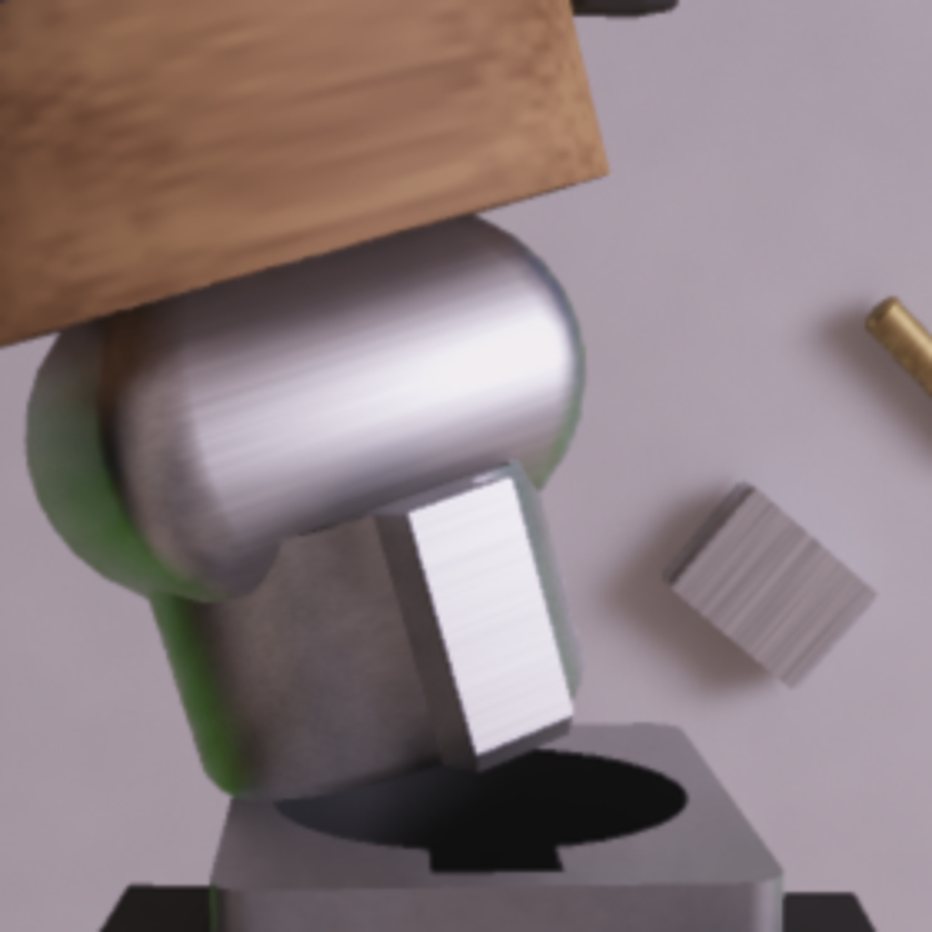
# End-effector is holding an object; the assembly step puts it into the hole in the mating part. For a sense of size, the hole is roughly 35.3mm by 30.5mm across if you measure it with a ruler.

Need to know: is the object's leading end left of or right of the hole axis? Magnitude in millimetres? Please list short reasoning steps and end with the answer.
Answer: Tip at (398,730), hole at (480,793)
Gap along the axis ≈ 3.8 mm
Pushed straight in, it lands at (399,779)
Its miss has a component of 80.7 px left
Scale that way ≈ 13.4 px/mm
Offset = 80.7 / 13.4 = 6.0 mm
Answer: 6.0 mm left
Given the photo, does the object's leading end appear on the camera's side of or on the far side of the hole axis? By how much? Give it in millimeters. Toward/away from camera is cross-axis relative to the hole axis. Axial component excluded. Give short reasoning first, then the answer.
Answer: Tip at (398,730), hole at (480,793)
Gap along the axis ≈ 3.8 mm
Pushed straight in, it lands at (399,779)
Its miss has a component of 14.2 px away from the camera
Scale that way ≈ 3.34 px/mm
Offset = 14.2 / 3.34 = 4.3 mm
Answer: 4.3 mm to the far side
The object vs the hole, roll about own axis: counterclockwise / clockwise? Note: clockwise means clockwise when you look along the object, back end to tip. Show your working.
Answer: Across its tip, its midline runs from (234,796) to (550,668)
Matched to the hole, that would run from (220,779) to (577,680)
So it's rolled about 27° counterclockwise
Answer: counterclockwise
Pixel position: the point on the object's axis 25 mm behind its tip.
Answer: (303,404)
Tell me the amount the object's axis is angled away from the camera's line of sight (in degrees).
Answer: 77
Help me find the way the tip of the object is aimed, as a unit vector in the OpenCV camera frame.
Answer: [0.27, 0.93, 0.26]
